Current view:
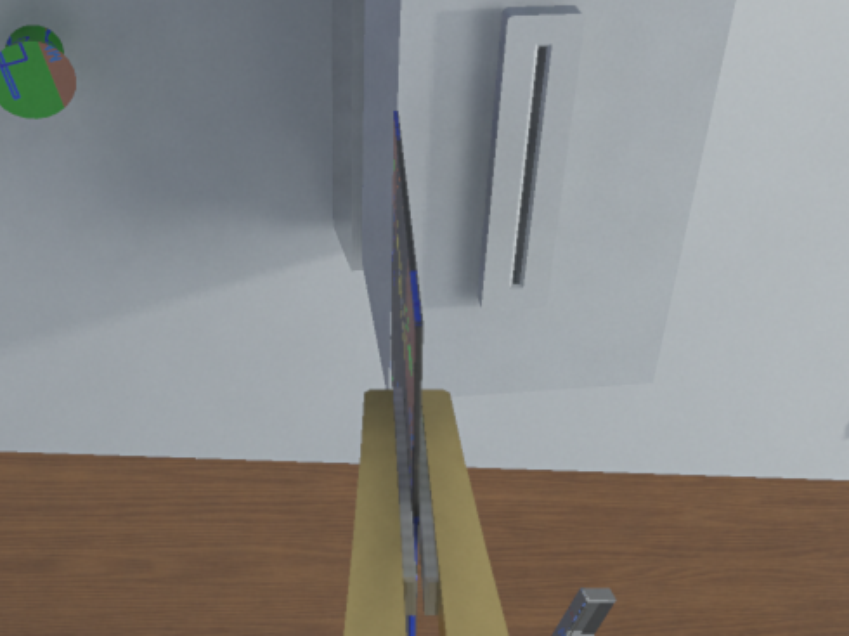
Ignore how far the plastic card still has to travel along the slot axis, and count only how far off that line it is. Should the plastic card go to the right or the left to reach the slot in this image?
The right
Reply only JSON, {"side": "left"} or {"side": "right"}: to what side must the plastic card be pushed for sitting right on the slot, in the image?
{"side": "right"}
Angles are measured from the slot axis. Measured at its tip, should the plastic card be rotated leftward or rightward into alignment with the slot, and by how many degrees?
Leftward, 2°
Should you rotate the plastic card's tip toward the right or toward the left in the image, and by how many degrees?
Toward the left, 2°
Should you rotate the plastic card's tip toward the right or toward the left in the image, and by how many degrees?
Toward the left, 2°
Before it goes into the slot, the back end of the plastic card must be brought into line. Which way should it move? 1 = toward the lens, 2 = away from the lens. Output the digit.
2
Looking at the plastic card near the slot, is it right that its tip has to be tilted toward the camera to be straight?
Yes
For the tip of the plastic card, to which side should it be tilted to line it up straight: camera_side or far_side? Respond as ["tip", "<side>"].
["tip", "camera_side"]
